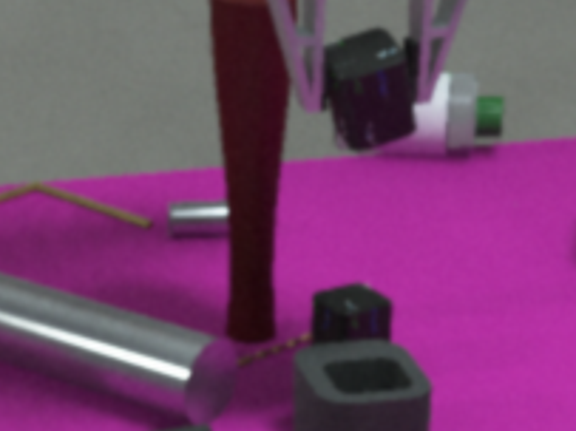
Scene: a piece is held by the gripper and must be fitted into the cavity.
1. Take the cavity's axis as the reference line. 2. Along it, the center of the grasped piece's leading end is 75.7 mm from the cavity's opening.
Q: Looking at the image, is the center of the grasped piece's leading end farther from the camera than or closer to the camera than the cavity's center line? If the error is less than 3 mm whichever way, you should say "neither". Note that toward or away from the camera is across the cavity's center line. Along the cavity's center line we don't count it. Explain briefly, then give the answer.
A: Leading end at (375, 127), cavity at (367, 375)
Gap along the axis ≈ 75.7 mm
Pushed straight in, it lands at (367, 347)
Its miss has a component of 28.0 px farther from the camera
Scale that way ≈ 1.24 px/mm
Offset = 28.0 / 1.24 = 22.6 mm
Final answer: Farther
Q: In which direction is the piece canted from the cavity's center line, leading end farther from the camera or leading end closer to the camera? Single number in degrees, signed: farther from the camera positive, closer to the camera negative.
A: 17
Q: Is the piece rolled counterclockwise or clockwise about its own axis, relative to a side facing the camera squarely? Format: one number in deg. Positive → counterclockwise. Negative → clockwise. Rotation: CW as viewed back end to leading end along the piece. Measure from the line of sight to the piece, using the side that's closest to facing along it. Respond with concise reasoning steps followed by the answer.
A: Across its leading end, its midline runs from (343, 138) to (406, 117)
Square to the camera, that would run from (342, 133) to (407, 121)
So it's rolled about 15° counterclockwise
Final answer: 15
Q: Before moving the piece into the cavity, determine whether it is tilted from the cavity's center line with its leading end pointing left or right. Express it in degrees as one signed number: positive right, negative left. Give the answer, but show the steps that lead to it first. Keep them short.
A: Leading end at (375, 127)
20 mm back along its center line: (365, 74)
If it were straight, that would be at (377, 65)
The difference has a component of 11.0 px left
At about 3.22 px/mm, that's 11.0 / 3.22 = 3.4 mm
Its back end leans asin(3.4 / 20) = 10° that way, so its leading end points right
Final answer: 10
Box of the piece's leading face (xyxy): [333, 101, 417, 154]
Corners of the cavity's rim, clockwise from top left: (318, 363), (394, 356), (417, 388), (339, 395)
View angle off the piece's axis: 56°
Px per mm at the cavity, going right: 3.1
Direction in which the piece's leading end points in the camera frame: [0.16, 0.72, 0.68]
